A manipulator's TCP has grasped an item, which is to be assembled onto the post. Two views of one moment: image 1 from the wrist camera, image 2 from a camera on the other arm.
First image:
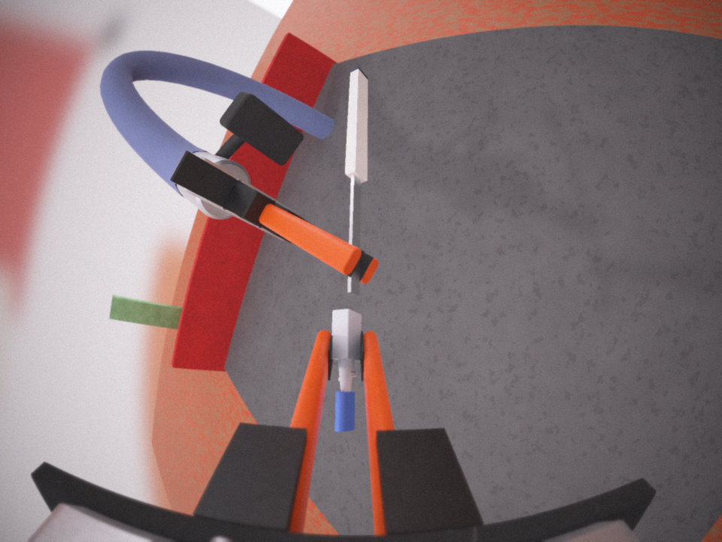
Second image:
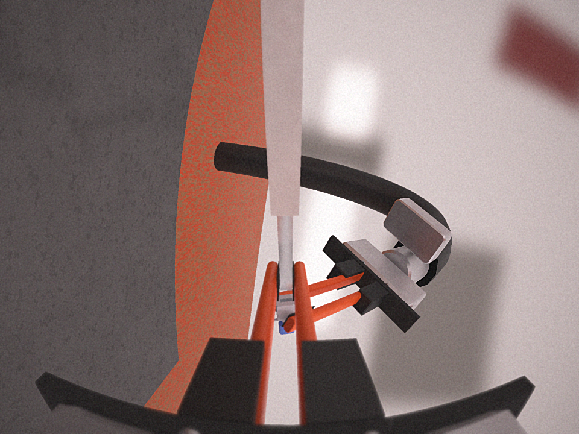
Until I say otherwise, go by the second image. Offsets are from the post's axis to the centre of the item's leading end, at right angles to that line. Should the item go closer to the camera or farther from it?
Farther

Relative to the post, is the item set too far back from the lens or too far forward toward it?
Too far forward toward the lens, 3.3 mm.
